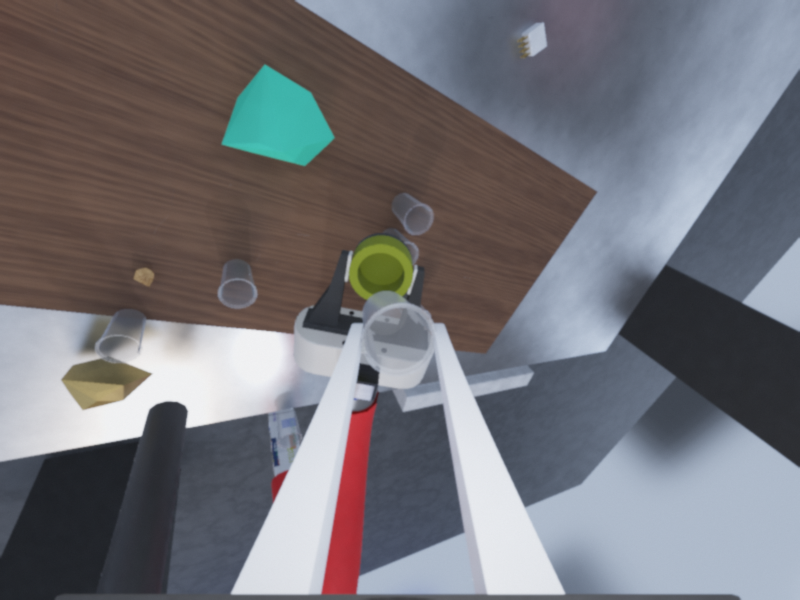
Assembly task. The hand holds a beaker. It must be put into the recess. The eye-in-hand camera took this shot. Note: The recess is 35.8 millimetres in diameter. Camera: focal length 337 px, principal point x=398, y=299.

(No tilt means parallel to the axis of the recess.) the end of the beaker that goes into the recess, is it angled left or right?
left
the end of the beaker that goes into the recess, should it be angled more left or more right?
right
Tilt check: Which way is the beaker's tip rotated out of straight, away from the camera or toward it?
The tip is rotated 17° away from the camera.
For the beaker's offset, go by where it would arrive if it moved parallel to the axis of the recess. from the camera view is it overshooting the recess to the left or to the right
to the right
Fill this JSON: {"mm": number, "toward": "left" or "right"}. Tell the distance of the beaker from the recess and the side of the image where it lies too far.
{"mm": 5, "toward": "right"}
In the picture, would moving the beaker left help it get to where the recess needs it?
Yes
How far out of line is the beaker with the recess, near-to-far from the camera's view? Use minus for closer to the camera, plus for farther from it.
-2 mm
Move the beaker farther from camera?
Yes
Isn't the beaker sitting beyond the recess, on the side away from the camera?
No
